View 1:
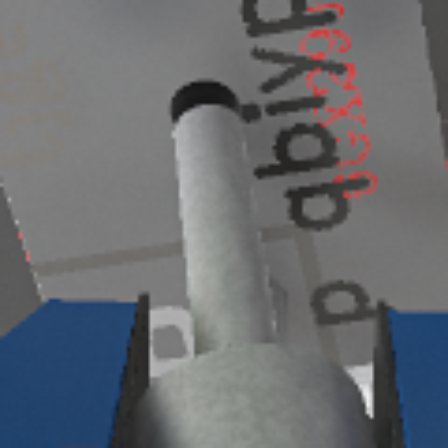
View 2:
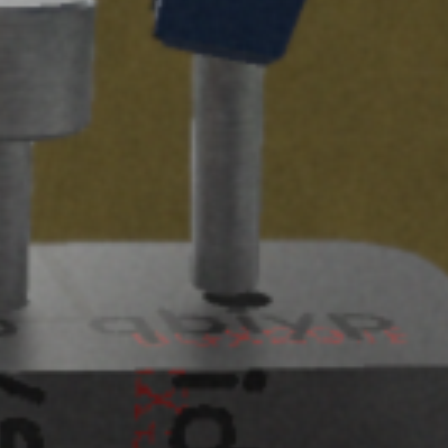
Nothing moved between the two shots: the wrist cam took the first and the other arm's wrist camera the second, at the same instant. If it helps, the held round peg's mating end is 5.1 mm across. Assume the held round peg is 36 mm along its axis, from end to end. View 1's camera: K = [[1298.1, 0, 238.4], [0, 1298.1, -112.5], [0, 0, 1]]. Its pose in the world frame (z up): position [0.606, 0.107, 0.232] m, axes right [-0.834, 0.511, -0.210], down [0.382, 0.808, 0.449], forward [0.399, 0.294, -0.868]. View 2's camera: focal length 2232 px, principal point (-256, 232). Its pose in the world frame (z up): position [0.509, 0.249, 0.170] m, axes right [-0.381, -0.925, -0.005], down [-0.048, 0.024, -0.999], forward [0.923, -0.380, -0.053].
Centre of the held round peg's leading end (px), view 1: (208, 132)
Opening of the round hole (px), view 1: (205, 110)
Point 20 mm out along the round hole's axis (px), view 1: (194, 300)
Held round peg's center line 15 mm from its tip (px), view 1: (228, 279)
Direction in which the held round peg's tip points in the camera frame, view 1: [-0.10, -0.46, 0.88]
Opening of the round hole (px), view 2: (237, 298)
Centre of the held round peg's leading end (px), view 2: (224, 281)
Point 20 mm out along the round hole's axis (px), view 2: (252, 42)
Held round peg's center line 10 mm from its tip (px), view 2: (226, 159)
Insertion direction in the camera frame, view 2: [0.00, 0.97, 0.26]
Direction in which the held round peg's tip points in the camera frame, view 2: [0.06, 0.93, 0.36]
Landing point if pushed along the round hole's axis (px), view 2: (223, 298)
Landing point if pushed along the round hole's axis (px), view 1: (209, 121)
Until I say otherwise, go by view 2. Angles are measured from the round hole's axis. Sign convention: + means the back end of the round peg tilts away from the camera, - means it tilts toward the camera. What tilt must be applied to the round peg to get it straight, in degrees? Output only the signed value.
+7
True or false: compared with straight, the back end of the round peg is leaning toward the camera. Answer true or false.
true
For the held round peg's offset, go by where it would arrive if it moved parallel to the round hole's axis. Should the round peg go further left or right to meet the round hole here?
right
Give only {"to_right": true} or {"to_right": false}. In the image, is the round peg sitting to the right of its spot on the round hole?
{"to_right": false}
